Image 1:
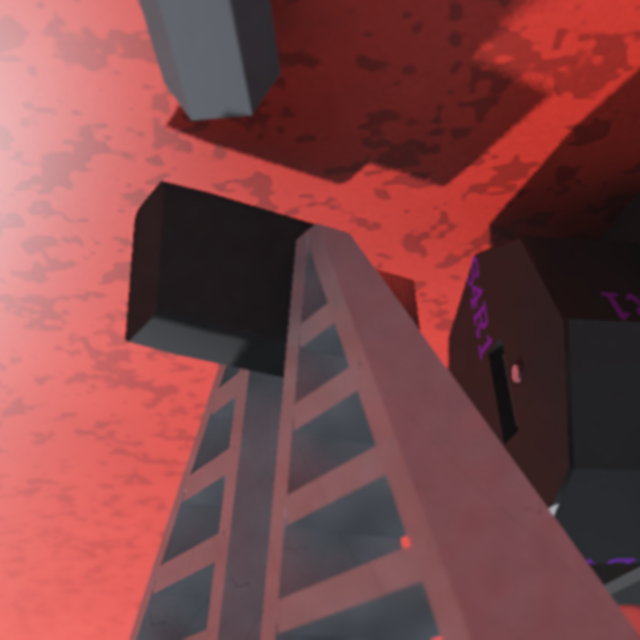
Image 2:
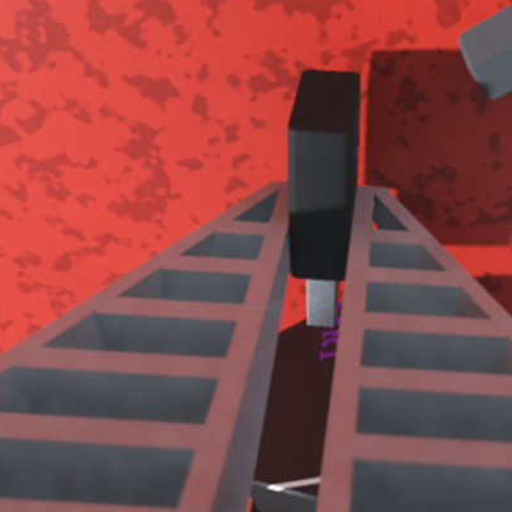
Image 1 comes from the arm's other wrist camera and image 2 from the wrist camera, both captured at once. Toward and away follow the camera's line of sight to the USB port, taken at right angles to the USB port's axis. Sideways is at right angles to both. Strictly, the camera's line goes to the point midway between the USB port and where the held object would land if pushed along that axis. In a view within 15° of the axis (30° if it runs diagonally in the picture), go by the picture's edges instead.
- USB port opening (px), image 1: x=502, y=390
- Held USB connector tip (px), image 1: x=409, y=326
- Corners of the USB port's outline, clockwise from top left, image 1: x=501, y=337, x=518, y=430, x=504, y=445, x=487, y=353
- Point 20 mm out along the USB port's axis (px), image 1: x=349, y=385
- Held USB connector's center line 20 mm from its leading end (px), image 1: x=277, y=293
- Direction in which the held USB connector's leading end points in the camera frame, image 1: [0.85, 0.28, 0.45]
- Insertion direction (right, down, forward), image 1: [0.98, 0.08, 0.19]
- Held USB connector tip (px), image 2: x=324, y=300
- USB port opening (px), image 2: x=344, y=384
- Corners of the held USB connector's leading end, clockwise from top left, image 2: x=314, y=275, x=341, y=276, x=335, y=327, x=306, y=326
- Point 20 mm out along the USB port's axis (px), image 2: x=299, y=298
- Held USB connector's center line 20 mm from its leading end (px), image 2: x=325, y=201
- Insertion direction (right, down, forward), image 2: [0.30, 0.78, 0.55]
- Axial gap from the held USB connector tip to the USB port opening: 11 mm
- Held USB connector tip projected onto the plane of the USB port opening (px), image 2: x=347, y=346
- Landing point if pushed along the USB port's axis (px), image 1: x=491, y=330

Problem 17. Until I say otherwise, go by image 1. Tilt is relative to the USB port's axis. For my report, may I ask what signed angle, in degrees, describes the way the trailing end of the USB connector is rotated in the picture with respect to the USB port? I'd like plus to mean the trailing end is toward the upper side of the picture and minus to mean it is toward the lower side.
+9°

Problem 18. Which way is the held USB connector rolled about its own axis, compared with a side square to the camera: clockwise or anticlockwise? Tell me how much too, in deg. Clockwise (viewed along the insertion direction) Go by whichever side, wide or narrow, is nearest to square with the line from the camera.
Anticlockwise, 32°

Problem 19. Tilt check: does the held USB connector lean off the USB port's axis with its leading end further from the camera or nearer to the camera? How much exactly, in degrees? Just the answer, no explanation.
Further, 19°

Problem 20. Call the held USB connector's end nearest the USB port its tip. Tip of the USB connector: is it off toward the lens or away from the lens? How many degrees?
Away from the lens, 19°

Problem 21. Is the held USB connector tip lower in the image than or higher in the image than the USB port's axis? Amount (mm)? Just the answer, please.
Higher, 8 mm

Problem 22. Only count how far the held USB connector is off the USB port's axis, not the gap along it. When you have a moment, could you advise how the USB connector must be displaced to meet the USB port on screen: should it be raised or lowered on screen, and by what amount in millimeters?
Lowered, 8 mm

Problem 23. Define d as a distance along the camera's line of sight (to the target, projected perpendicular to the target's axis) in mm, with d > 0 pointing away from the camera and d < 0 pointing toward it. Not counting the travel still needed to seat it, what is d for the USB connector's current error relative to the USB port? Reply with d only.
4

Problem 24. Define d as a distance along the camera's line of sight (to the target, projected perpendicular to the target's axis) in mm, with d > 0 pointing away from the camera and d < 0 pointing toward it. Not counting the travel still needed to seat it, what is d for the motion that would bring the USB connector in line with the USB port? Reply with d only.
-4

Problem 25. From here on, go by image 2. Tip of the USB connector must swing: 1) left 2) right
2

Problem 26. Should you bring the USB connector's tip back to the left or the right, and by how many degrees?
The right, 19°
